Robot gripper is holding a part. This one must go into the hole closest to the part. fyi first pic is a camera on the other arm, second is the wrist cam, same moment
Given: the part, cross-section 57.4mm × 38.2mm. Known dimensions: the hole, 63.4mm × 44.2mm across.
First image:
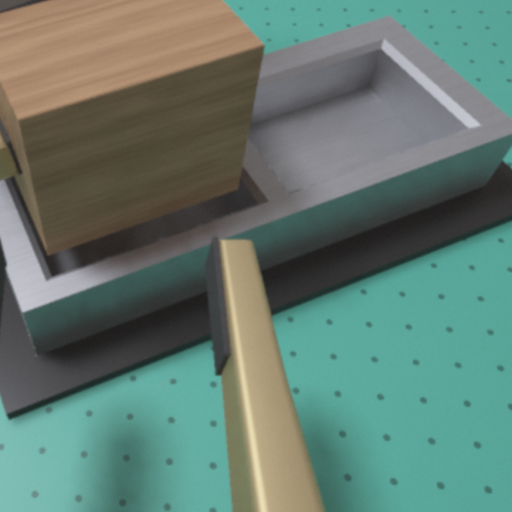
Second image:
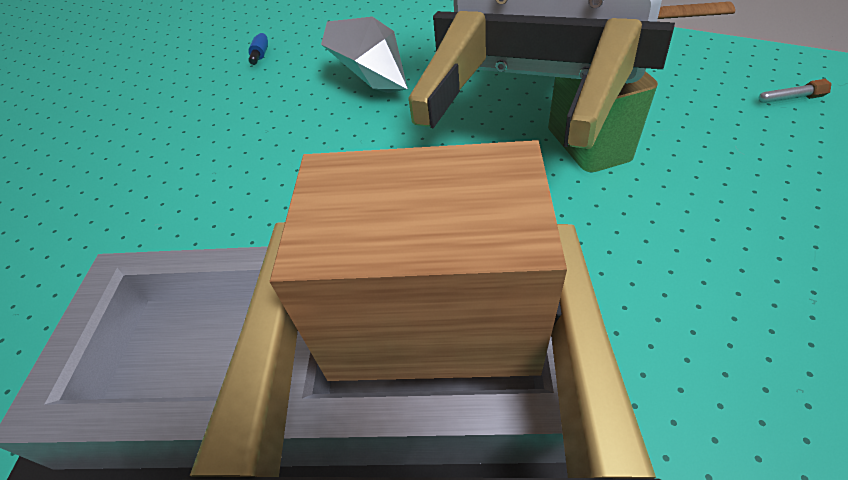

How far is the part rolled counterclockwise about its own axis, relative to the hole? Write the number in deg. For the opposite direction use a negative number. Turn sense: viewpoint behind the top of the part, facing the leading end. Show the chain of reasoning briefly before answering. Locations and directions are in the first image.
Across its leading end, its midline runs from (27, 206) to (207, 146)
Matched to the hole, that would run from (27, 206) to (207, 146)
So it's rolled about 0°
=> 0
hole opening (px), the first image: (127, 180)
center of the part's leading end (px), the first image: (119, 175)
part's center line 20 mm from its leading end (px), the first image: (117, 124)
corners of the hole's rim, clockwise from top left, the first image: (4, 163), (190, 104), (259, 198), (50, 273)
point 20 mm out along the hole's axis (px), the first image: (125, 130)
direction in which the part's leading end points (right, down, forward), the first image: [0.05, 0.57, 0.82]
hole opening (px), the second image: (426, 317)
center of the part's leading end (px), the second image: (432, 316)
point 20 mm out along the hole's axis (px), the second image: (420, 278)
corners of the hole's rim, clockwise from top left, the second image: (332, 263), (524, 255), (545, 385), (310, 391)
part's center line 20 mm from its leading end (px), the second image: (427, 277)
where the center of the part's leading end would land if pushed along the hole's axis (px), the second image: (433, 320)
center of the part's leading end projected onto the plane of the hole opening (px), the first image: (119, 180)
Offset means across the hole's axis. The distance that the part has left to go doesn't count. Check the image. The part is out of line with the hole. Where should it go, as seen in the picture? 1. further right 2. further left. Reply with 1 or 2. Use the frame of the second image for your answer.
2
